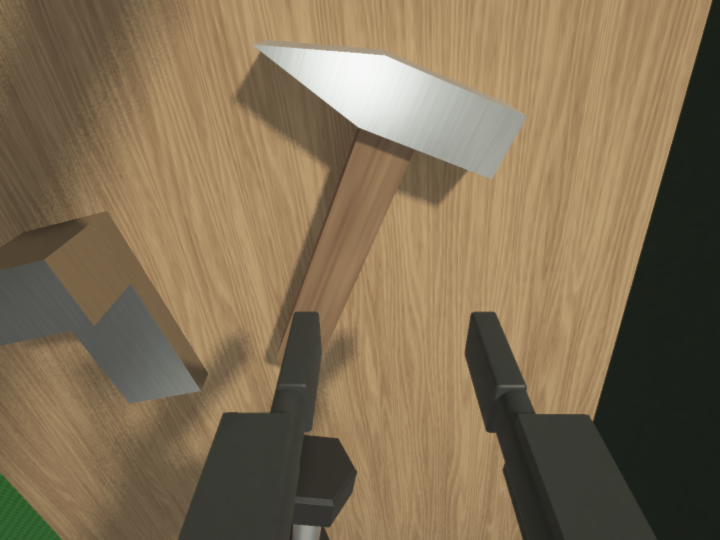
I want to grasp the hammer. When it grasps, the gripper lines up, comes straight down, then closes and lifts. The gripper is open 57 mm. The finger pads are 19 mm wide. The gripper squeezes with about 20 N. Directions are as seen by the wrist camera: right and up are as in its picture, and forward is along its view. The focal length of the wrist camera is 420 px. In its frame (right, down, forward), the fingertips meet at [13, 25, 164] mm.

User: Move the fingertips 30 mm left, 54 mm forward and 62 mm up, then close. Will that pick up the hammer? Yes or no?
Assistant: No

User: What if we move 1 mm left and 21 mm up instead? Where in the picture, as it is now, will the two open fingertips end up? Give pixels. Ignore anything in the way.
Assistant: [318, 281] and [465, 281]

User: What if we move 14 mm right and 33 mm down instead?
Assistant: [355, 417] and [502, 418]
